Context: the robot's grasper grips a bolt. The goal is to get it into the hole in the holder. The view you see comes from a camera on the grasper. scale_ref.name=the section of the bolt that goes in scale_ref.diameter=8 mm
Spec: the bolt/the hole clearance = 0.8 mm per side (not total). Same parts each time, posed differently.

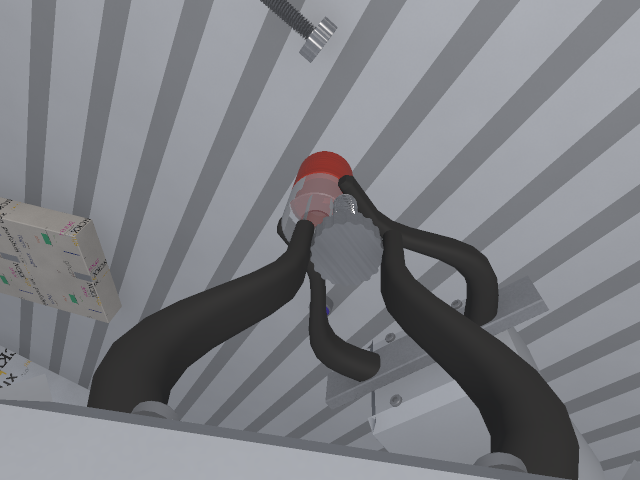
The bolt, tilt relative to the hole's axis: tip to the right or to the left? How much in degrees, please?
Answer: Left, 2°

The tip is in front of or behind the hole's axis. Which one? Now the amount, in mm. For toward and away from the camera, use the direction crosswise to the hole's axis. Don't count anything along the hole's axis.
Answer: In front, 9.1 mm
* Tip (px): (345,204)
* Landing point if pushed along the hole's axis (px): (345,204)

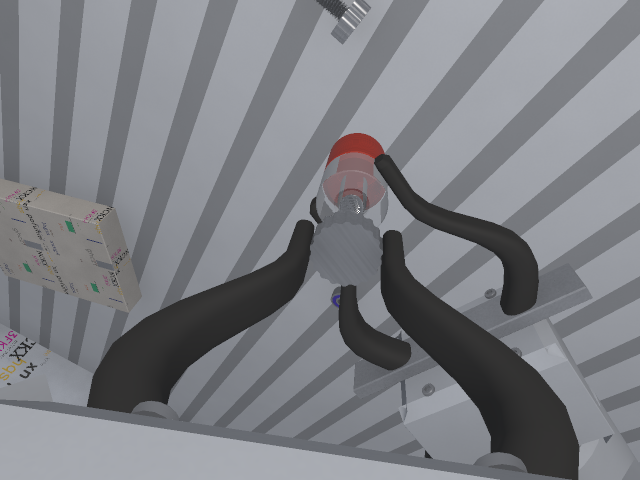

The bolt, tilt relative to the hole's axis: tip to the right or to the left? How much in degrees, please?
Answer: 0°

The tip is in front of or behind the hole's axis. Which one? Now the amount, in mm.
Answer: 0.0 mm

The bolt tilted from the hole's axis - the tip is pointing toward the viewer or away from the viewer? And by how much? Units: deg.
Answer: 0°
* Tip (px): (351,205)
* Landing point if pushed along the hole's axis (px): (351,205)

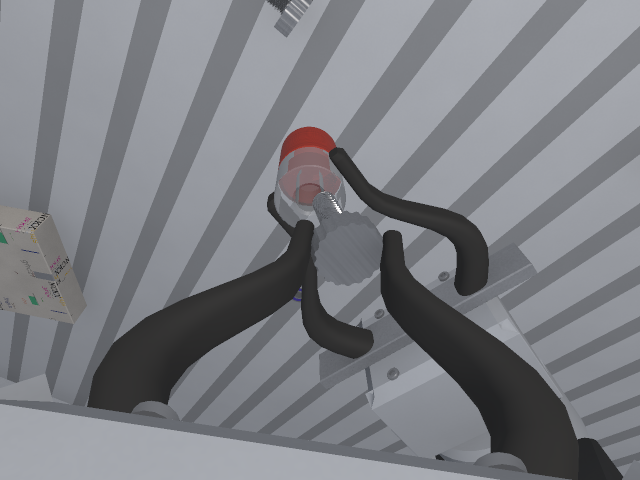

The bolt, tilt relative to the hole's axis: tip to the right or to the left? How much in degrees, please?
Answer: Left, 10°

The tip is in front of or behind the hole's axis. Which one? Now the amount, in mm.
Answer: Behind, 0.3 mm

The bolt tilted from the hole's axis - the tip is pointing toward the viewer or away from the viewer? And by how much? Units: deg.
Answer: Toward, 2°
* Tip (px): (323,202)
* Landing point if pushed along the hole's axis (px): (323,199)

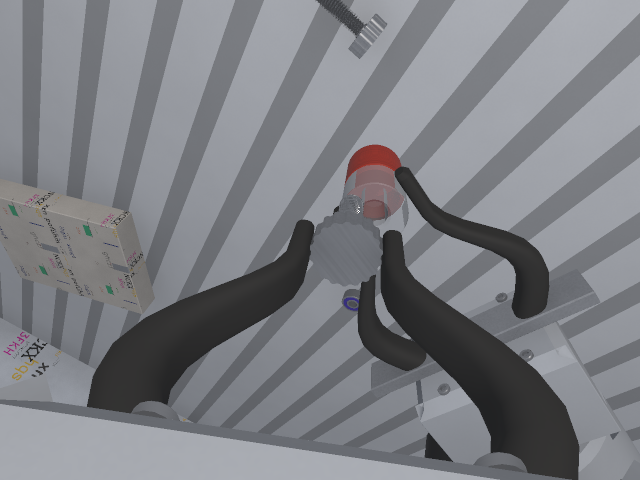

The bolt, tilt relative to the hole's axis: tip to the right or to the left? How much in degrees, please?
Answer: 0°

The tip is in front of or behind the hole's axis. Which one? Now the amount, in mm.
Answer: In front, 6.6 mm

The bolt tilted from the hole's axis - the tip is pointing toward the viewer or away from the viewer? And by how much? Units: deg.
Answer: 0°
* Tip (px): (351,205)
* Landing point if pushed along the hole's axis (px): (352,196)

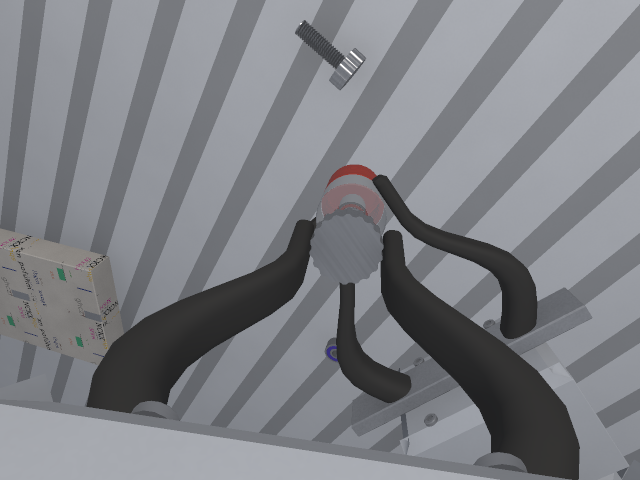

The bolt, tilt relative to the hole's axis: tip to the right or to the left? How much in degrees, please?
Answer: Right, 1°

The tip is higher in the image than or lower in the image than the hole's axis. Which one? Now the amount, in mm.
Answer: Higher, 0.7 mm

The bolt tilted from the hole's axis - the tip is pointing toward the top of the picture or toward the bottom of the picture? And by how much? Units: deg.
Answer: 0°
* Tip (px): (351,218)
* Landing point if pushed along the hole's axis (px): (351,216)

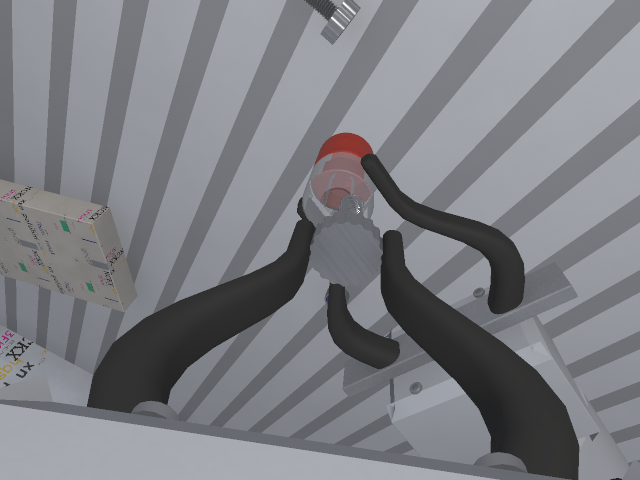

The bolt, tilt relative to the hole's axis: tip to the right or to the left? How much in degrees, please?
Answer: 0°

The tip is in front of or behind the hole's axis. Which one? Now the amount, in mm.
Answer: In front, 0.6 mm

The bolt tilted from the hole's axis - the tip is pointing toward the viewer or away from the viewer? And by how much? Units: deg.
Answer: 0°
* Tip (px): (351,205)
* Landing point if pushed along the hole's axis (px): (351,204)
